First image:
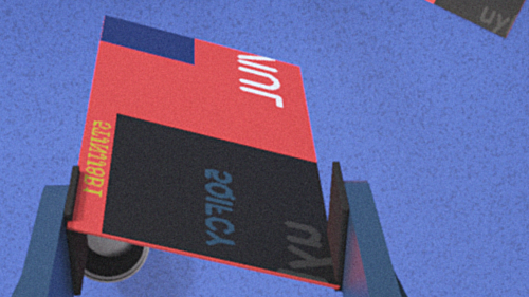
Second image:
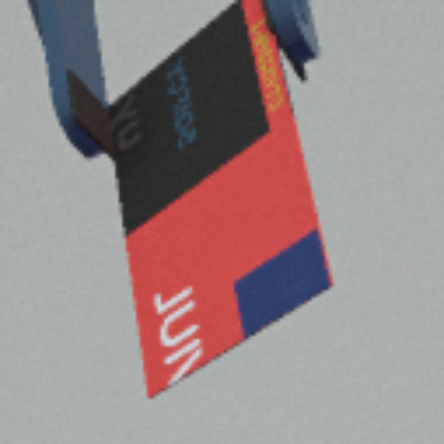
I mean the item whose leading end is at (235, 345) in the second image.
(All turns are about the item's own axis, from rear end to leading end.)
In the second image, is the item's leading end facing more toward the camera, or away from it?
Toward
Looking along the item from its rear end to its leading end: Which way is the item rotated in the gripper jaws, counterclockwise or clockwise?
Clockwise
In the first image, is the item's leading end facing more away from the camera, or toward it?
Away
